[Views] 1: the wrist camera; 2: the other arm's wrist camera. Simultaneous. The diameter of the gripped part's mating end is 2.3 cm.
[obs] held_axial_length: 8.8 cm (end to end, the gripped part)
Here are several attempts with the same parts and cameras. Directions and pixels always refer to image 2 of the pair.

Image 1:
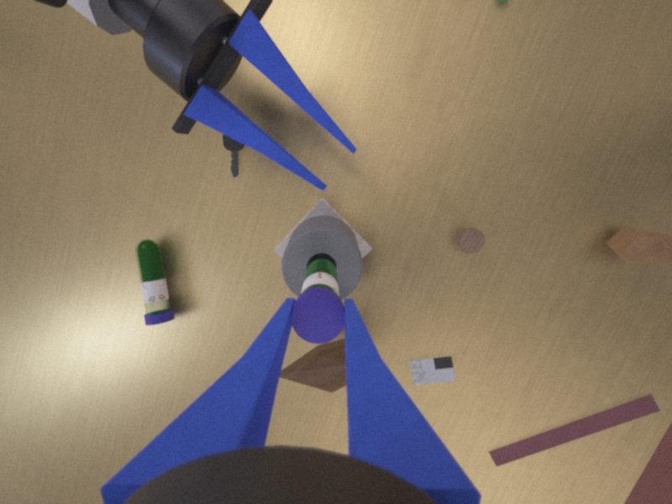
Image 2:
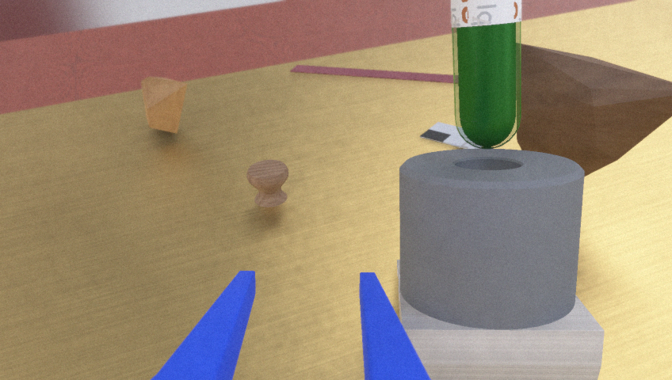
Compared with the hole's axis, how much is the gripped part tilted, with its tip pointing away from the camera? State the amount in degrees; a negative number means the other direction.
3
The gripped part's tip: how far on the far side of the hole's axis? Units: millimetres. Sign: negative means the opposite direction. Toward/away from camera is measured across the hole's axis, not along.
-0.1

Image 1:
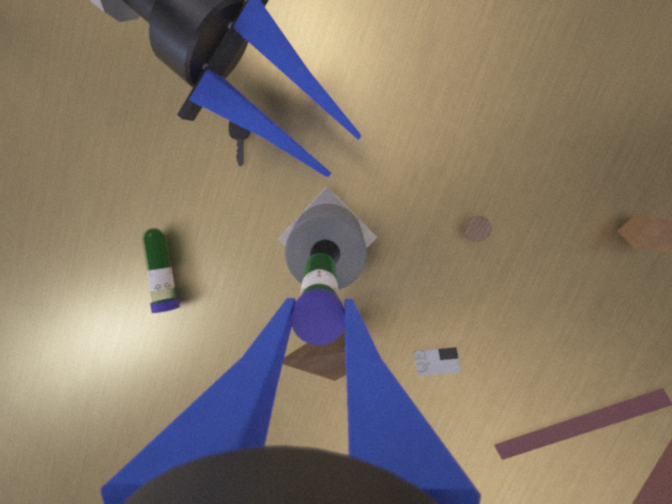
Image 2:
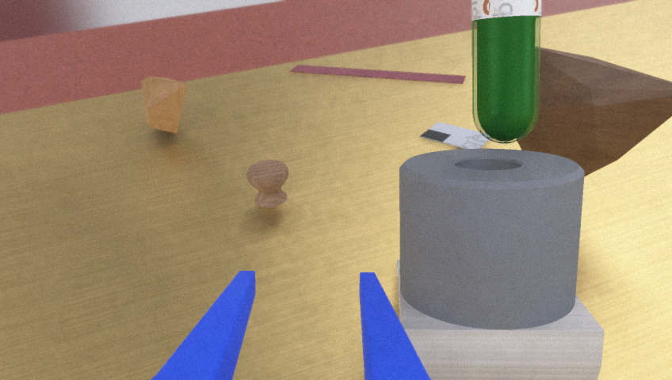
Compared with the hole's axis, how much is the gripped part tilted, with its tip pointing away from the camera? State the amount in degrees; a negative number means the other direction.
-1
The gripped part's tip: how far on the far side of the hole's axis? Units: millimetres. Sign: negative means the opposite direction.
2.0
